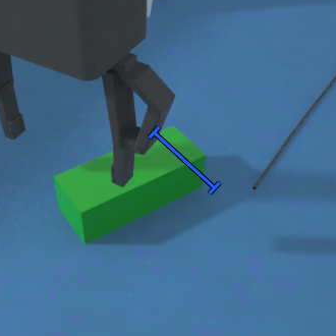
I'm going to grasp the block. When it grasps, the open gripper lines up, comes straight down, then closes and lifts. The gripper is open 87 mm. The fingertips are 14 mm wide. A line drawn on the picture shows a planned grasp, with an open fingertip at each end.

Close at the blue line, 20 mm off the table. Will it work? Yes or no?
Yes
